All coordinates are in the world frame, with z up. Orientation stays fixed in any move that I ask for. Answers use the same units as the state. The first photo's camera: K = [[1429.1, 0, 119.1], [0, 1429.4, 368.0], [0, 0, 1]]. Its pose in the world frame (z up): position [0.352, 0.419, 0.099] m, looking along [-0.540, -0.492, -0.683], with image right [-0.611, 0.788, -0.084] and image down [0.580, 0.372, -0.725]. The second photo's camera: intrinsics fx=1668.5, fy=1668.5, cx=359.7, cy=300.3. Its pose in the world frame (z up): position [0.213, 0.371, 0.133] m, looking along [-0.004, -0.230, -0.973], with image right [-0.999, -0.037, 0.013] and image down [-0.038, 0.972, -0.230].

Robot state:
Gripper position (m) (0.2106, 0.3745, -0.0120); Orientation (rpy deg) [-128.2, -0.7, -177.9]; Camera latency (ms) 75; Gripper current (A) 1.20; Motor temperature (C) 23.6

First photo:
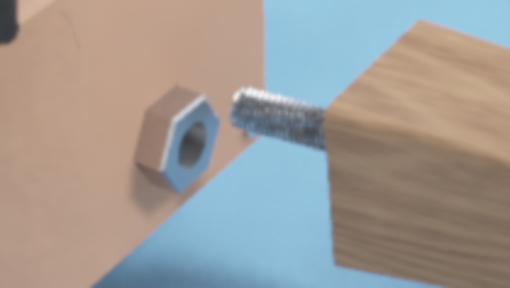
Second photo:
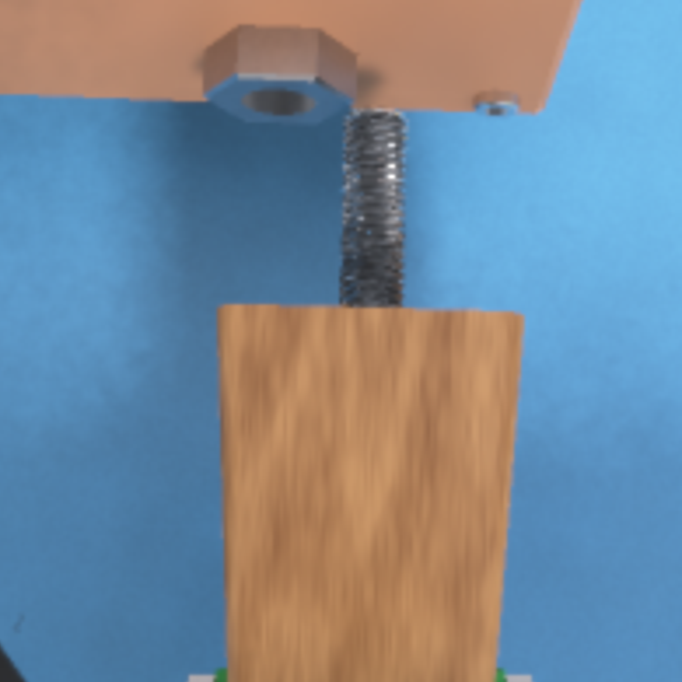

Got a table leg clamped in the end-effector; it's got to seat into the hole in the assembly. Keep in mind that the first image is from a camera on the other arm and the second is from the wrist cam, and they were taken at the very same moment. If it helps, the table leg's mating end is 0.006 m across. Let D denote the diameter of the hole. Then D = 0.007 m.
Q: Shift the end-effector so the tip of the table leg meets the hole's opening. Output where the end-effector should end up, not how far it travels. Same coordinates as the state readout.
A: (0.2198, 0.3727, -0.0137)

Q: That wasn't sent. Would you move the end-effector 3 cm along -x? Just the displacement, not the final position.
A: (-0.0300, 0.0000, 0.0000)

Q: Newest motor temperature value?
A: 23.6 C
